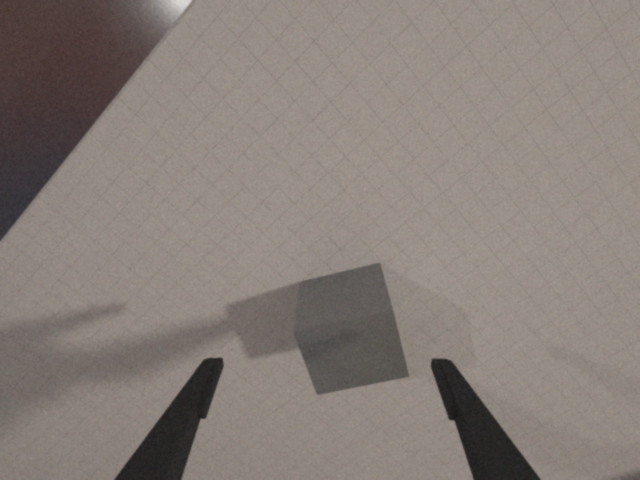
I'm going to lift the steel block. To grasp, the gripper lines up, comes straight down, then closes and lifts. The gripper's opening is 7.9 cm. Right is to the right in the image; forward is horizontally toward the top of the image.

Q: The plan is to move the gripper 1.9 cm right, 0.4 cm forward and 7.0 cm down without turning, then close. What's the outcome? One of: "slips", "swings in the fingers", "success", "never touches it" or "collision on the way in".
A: slips

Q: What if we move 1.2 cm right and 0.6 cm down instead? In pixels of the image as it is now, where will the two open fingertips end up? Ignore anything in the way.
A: [257, 351] and [457, 352]

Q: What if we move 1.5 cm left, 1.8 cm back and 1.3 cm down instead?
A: [200, 372] and [383, 373]

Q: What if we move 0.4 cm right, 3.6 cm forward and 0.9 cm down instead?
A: [230, 265] and [446, 265]

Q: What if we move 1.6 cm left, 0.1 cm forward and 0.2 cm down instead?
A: [182, 354] and [386, 355]

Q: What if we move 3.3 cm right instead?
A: [309, 363] and [518, 363]

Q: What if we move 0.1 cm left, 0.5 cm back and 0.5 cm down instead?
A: [224, 361] and [423, 362]

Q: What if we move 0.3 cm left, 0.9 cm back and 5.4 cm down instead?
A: [244, 304] and [397, 304]
